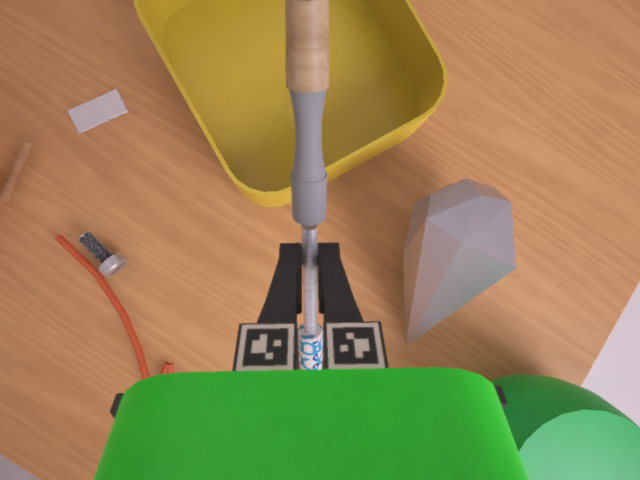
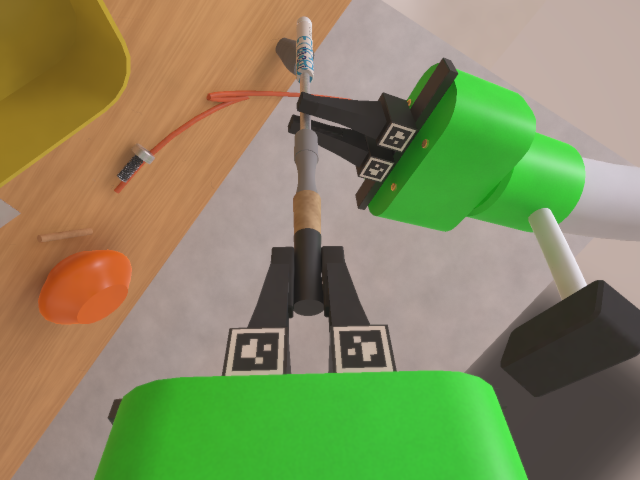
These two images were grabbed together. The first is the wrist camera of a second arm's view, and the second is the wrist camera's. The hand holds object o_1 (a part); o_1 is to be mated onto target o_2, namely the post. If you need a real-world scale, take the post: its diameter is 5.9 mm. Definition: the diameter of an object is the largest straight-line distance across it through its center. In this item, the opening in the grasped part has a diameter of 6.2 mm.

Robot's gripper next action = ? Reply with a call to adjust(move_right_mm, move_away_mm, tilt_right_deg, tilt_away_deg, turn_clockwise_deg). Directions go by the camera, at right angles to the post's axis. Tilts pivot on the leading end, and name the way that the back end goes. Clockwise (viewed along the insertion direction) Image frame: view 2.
adjust(-0.1, 0.0, 0, 0, 0)
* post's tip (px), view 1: (309, 225)
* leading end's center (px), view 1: (309, 216)
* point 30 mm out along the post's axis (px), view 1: (308, 150)
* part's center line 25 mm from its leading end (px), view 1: (308, 152)
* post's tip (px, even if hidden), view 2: (305, 133)
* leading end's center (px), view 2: (305, 138)
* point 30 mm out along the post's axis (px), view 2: (306, 170)
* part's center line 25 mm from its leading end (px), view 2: (306, 169)
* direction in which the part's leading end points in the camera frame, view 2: [-0.03, -0.76, 0.65]
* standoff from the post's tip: 4.1 mm
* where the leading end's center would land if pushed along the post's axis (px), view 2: (305, 133)
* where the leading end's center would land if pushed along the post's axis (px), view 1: (309, 225)
